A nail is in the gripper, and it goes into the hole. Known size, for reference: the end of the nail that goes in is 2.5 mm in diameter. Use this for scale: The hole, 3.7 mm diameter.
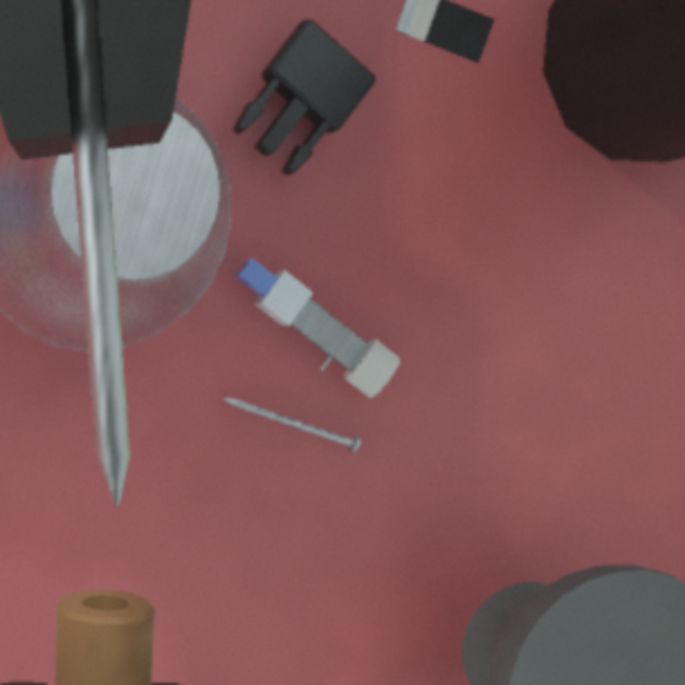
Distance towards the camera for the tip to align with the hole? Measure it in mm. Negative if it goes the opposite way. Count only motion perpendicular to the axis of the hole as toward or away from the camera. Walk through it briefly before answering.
Tip at [116, 504], hole at [105, 603]
Gap along the axis ≈ 8.9 mm
Pushed straight in, it lands at [113, 615]
Its miss has a component of 12.0 px nearer to the camera
Scale that way ≈ 4.17 px/mm
Offset = 12.0 / 4.17 = 2.9 mm
Answer: -2.9

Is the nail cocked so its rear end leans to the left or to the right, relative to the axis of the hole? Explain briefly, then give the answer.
Tip at [116, 504]
30 mm back along its center line: [85, 92]
If it were straight, that would be at [130, 87]
The difference has a component of 44.5 px to the left
At about 14.35 px/mm, that's 44.5 / 14.35 = 3.1 mm
Its rear end leans asin(3.1 / 30) = 6° that way, so its tip points to the right
Answer: left
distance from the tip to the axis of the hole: 3.0 mm
